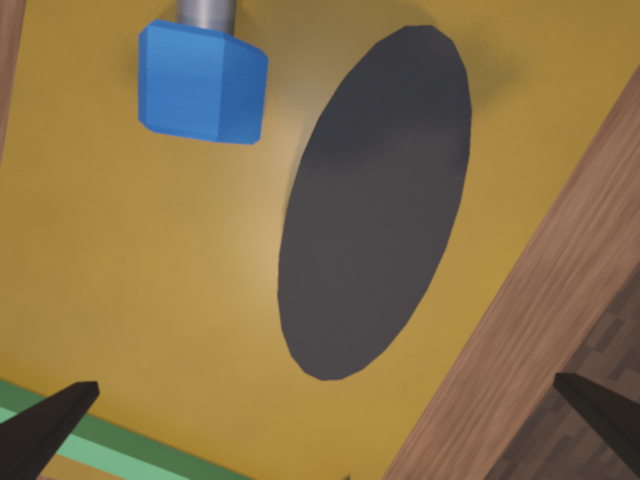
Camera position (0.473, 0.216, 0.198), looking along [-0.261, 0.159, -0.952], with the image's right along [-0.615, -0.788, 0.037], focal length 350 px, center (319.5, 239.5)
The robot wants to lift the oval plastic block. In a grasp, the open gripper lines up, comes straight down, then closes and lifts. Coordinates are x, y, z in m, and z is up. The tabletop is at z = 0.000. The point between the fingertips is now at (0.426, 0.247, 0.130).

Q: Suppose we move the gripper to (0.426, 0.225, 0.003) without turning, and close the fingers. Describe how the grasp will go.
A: It's held firmly, and lifts cleanly.
